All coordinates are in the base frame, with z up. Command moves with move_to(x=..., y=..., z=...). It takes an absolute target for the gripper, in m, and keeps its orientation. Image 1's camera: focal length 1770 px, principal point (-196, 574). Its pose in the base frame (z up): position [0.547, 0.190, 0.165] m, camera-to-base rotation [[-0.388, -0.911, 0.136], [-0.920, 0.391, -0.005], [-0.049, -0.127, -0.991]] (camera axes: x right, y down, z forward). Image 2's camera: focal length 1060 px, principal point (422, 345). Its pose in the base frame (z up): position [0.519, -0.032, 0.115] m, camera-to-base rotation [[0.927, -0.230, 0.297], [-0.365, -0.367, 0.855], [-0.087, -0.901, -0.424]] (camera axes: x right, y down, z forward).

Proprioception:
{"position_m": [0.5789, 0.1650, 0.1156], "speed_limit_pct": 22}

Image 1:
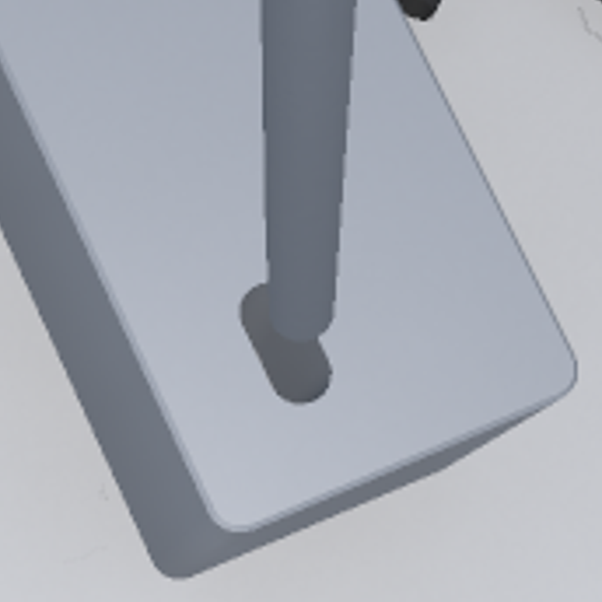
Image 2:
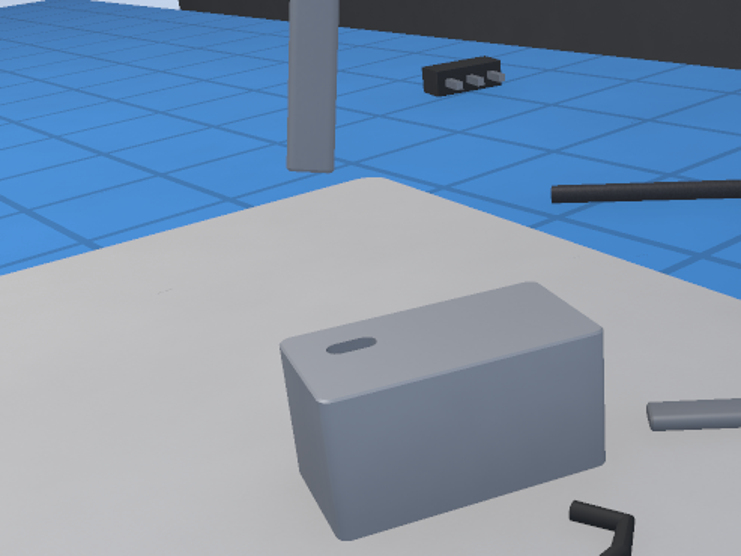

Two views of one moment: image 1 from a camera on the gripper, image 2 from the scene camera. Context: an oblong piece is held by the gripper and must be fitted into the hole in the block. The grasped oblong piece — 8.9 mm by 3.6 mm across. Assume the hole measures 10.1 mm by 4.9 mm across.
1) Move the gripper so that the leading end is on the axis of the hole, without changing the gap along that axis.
move_to(x=0.5805, y=0.1572, z=0.1156)

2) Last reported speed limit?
22%
